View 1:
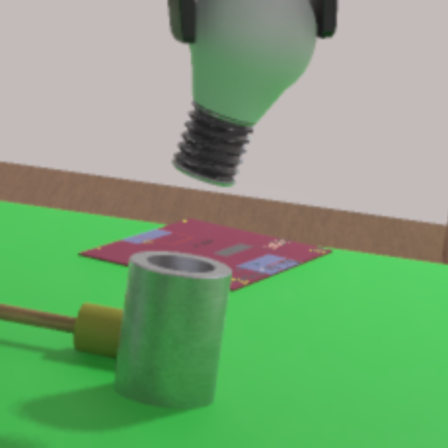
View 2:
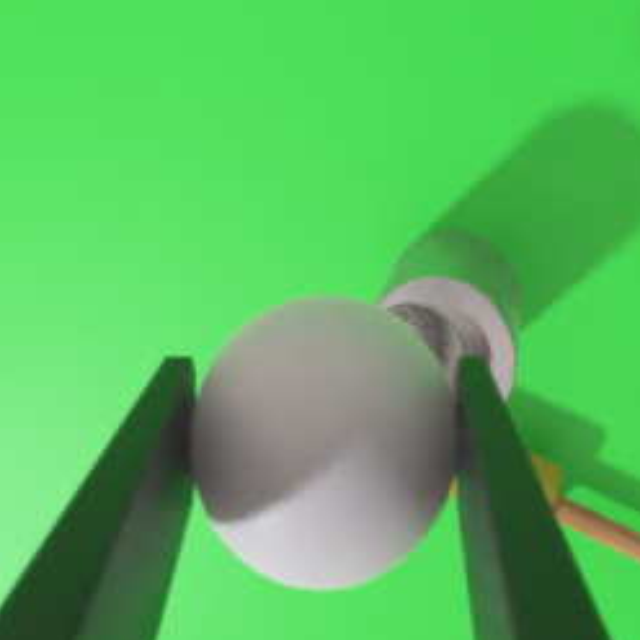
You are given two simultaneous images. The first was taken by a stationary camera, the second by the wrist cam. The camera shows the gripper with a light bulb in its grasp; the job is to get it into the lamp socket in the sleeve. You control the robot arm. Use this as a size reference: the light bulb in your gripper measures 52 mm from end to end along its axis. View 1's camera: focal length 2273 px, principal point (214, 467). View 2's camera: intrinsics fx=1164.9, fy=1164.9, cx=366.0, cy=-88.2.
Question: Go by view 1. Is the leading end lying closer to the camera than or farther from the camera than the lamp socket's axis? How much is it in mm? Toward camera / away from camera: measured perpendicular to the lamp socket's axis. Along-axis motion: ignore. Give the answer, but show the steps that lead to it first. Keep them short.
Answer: View 1: leading end at (202, 174), lamp socket at (181, 263)
View 2: leading end at (417, 359), lamp socket at (438, 356)
Let g be the gap along the axis, d the offset away from view 1's camera, and s the offset to the right in view 1
s ≈ 2.3 mm
In view 1 it looks 22.2 mm out along the axis: 0.98 g + 0.22 d = 22.2
In view 2 it looks 1.2 mm out along the axis: 0.33 g + 0.94 d + 0.06 s = 1.2
Solving: g = 24.3 mm, d = -7.4 mm
Answer: closer, 7.4 mm

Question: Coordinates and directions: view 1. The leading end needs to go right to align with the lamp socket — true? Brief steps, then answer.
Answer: Leading end at (202, 174), lamp socket at (181, 263)
Gap along the axis ≈ 24.4 mm
Pushed straight in, it lands at (189, 271)
Its miss has a component of 9.4 px right
Scale that way ≈ 4.02 px/mm
Offset = 9.4 / 4.02 = 2.3 mm
Answer: no

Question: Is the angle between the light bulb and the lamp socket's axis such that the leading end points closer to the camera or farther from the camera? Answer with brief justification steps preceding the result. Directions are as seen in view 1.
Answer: If it were straight, the light bulb would be seen about 80° from end-on
It's seen about 78° from end-on
Its rear end leans 80 - 78 = 2° closer to the camera, so its leading end points farther from the camera
Answer: farther

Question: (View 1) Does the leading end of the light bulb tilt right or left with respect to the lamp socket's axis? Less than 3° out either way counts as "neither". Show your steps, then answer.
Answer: Leading end at (202, 174)
30 mm back along its center line: (243, 58)
If it were straight, that would be at (219, 51)
The difference has a component of 24.9 px right
At about 4.16 px/mm, that's 24.9 / 4.16 = 6.0 mm
Its rear end leans asin(6.0 / 30) = 12° that way, so its leading end points left
Answer: left
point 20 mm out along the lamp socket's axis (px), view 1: (191, 185)
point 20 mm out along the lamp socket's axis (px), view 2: (425, 402)
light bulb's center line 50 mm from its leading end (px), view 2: (276, 475)
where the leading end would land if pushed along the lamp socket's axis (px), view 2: (433, 309)
